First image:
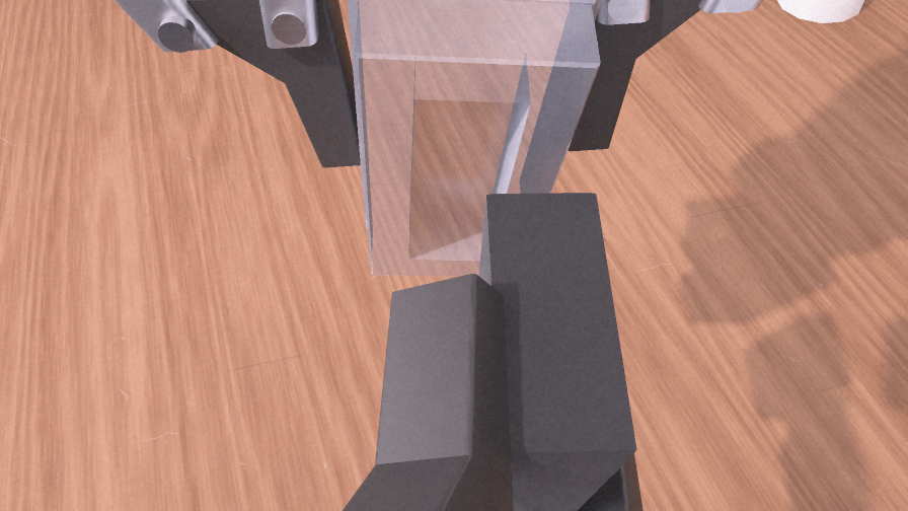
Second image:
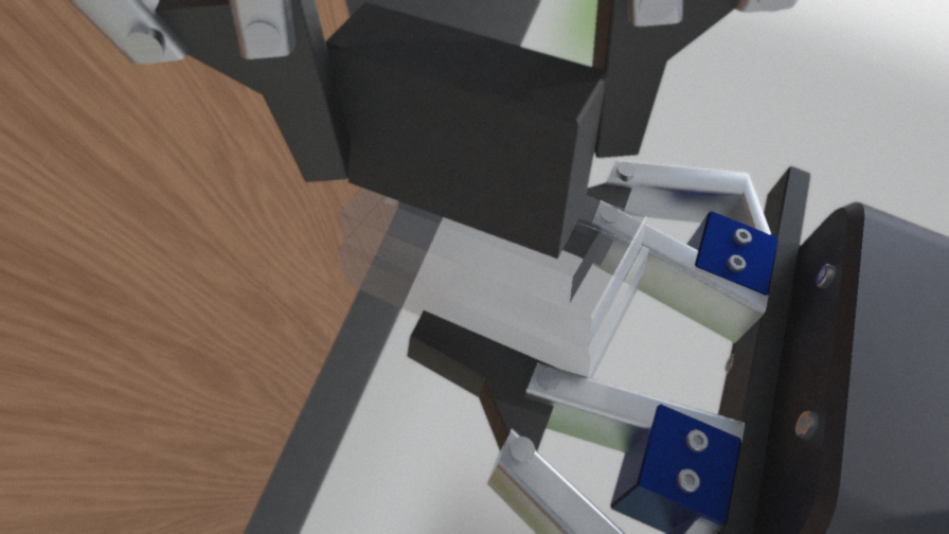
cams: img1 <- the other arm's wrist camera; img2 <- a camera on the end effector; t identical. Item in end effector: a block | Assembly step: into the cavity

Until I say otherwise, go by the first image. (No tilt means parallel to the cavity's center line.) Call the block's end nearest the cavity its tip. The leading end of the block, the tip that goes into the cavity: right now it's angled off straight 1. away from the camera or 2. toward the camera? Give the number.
1
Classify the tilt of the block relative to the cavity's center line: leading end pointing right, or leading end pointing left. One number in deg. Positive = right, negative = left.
-1
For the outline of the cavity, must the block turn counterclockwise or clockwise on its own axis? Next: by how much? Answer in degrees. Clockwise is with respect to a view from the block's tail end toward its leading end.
Clockwise, 4 deg
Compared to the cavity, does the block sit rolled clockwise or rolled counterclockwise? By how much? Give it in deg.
Counterclockwise, 4 deg
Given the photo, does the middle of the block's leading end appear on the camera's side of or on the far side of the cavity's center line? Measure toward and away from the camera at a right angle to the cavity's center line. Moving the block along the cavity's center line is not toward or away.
Far side
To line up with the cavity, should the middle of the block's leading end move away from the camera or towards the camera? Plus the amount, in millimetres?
Towards, 1.5 mm
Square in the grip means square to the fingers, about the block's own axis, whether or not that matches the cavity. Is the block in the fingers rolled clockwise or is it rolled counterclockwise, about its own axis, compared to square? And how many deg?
Clockwise, 29 deg
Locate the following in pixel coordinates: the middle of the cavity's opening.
[458, 195]
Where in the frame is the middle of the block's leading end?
[522, 274]
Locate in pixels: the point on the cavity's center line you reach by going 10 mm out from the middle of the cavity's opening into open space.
[460, 255]
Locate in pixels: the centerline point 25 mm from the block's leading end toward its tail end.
[538, 456]
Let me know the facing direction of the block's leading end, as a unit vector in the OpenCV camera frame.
[-0.02, -0.87, 0.50]
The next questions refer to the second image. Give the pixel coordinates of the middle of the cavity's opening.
[490, 214]
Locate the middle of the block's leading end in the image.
[464, 197]
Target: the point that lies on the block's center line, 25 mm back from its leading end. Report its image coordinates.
[462, 83]
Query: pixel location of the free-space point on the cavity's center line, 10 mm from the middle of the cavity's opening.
[489, 177]
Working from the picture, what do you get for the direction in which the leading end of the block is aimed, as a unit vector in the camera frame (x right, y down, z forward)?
[0.00, 0.60, 0.80]
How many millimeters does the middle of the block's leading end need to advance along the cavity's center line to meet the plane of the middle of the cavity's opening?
12.7 mm
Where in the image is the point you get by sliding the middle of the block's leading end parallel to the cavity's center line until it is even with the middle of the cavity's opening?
[467, 243]
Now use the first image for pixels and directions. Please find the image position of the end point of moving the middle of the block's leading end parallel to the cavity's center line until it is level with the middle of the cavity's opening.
[517, 198]
